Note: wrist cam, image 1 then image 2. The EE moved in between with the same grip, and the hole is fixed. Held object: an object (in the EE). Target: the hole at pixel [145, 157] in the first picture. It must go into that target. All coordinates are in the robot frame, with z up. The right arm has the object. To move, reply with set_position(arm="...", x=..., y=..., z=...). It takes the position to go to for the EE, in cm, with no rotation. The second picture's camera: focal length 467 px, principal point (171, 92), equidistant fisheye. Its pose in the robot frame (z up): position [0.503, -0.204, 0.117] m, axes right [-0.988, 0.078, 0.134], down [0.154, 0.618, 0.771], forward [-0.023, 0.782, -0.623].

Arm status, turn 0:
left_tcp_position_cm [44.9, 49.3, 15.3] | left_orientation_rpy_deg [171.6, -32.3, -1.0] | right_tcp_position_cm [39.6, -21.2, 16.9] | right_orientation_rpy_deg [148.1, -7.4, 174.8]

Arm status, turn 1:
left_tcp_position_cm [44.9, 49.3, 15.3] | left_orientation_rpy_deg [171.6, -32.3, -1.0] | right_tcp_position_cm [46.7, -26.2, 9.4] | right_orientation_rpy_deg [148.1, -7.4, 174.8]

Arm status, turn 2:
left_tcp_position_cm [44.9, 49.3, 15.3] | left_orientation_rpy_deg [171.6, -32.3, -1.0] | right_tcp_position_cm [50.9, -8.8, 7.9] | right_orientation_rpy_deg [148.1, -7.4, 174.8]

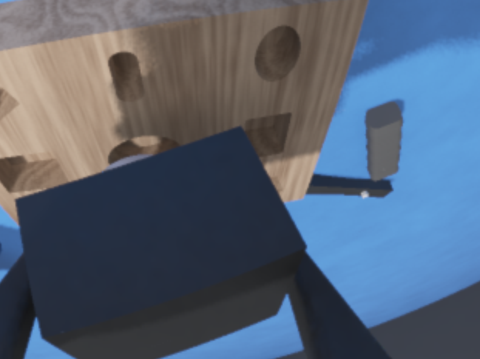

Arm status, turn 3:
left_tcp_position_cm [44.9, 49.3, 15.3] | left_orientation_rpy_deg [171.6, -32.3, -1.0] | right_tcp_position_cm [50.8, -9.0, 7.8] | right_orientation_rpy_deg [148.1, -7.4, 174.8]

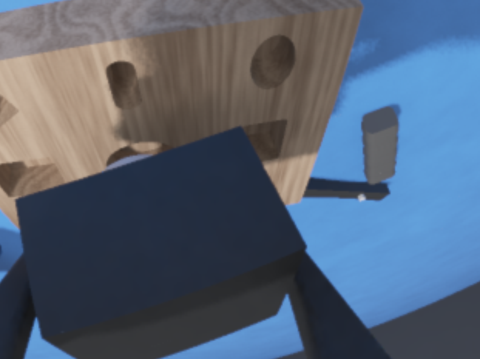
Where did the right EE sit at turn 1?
[46.7, -26.2, 9.4]
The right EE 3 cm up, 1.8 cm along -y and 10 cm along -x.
set_position(arm="right", x=40.8, y=-10.8, z=10.8)
